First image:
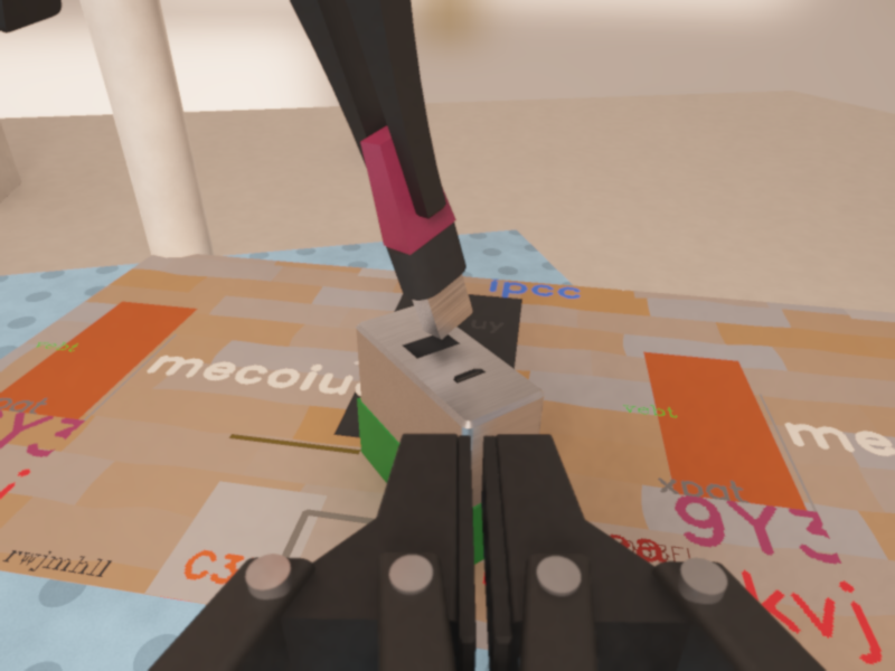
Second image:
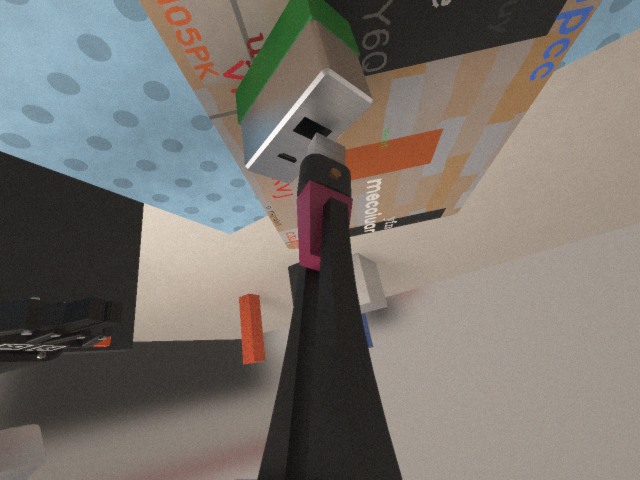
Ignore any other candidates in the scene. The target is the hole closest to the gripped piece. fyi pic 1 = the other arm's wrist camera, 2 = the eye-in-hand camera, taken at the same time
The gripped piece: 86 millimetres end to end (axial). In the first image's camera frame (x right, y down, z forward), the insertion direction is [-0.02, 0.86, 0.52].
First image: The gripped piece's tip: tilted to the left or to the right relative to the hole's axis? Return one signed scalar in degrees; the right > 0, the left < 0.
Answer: +15
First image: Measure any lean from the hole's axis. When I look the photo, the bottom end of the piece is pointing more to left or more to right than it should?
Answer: right
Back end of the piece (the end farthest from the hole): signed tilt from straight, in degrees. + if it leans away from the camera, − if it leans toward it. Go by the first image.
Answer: -9°
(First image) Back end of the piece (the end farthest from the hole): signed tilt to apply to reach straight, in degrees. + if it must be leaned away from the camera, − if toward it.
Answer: 9°
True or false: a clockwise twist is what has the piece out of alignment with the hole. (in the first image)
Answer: False
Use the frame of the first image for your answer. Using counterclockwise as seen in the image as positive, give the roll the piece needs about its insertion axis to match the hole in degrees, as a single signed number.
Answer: -11
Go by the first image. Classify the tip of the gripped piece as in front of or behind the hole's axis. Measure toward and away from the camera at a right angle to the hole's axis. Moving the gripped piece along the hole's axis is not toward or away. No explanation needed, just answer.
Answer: behind
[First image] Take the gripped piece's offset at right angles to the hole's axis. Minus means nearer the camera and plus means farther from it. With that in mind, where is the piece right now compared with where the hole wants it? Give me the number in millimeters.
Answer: +5.5 mm
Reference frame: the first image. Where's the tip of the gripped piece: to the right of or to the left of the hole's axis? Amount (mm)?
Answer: 7.4 mm right
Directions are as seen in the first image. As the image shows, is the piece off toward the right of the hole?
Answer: Yes
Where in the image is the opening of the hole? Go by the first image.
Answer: (431, 344)
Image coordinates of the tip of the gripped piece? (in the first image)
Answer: (448, 322)
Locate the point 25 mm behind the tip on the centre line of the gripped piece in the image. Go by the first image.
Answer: (433, 276)
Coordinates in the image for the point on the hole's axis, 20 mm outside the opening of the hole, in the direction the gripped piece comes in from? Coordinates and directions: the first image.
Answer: (431, 303)
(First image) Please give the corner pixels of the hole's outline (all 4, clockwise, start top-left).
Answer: (401, 345), (444, 331), (460, 343), (417, 358)
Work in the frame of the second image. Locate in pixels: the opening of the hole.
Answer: (312, 131)
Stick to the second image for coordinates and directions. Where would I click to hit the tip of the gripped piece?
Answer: (326, 145)
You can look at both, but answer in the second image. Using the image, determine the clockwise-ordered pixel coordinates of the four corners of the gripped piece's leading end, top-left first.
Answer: (316, 132), (344, 146), (335, 158), (309, 145)
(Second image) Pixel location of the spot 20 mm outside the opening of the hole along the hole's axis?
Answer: (318, 156)
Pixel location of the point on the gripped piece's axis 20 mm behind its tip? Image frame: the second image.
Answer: (325, 166)
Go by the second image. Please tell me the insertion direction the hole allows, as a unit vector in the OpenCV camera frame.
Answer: [-0.18, -0.90, 0.40]
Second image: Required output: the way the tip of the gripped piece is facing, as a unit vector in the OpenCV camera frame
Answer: [0.03, -0.80, 0.59]
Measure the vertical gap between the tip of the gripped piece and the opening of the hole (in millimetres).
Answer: 7.9
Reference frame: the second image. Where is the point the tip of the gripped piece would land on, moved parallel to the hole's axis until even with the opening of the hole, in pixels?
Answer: (324, 136)
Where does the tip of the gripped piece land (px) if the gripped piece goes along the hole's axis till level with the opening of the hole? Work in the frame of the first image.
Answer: (448, 338)
